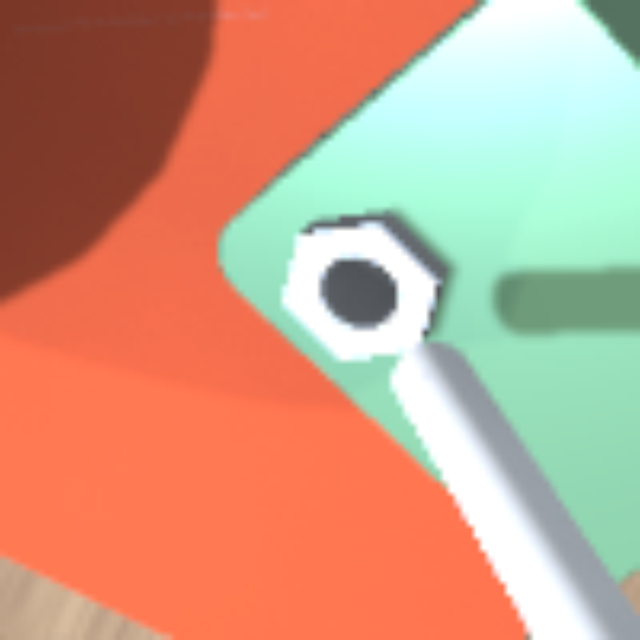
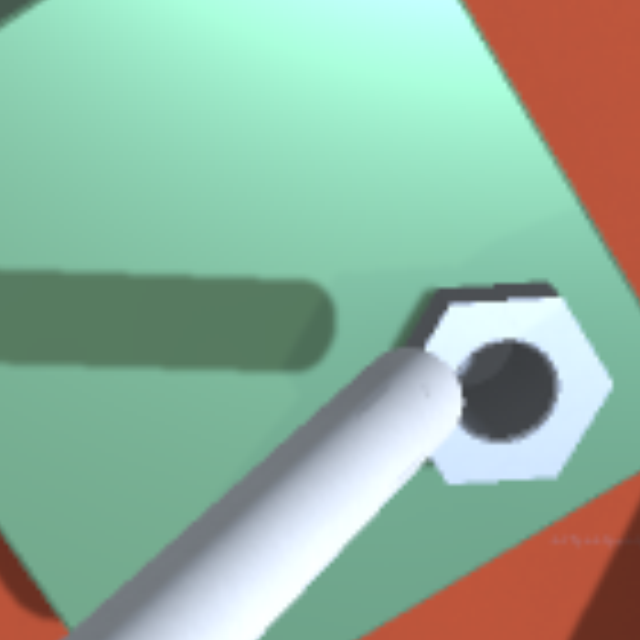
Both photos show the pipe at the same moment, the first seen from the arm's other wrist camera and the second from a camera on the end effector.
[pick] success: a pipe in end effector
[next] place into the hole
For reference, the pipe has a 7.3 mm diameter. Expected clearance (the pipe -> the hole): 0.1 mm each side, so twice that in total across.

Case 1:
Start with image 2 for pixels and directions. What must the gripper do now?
Tilt the pipe's tail end 28 degrees right and 2 degrees down in the image, pivoting on its tip. Shift the pipe 10.2 mm right and 4.1 mm down in the image. Then slide it straight in.

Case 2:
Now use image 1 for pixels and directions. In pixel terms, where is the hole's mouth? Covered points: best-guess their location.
(359, 293)

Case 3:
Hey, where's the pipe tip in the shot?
(432, 377)

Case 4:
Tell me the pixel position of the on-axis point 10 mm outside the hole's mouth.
(328, 332)

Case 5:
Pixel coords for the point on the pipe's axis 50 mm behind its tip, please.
(586, 627)

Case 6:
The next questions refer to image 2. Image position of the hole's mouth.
(504, 391)

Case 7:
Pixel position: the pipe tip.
(410, 398)

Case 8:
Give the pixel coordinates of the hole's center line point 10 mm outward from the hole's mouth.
(539, 437)

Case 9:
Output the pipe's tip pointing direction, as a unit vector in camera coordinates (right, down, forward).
[0.44, -0.27, 0.86]

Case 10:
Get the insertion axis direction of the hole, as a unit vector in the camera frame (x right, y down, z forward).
[-0.03, -0.34, 0.94]

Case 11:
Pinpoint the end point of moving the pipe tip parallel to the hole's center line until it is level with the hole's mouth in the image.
(370, 339)

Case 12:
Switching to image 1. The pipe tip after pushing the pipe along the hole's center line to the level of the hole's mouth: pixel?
(467, 323)

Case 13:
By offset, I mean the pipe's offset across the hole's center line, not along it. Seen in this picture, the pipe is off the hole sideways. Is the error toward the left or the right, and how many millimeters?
Toward the right, 10.5 mm

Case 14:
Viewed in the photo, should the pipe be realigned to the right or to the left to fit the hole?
Left

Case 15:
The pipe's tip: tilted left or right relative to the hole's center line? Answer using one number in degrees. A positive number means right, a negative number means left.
-28

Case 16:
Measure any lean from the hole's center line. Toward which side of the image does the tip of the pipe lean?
Left
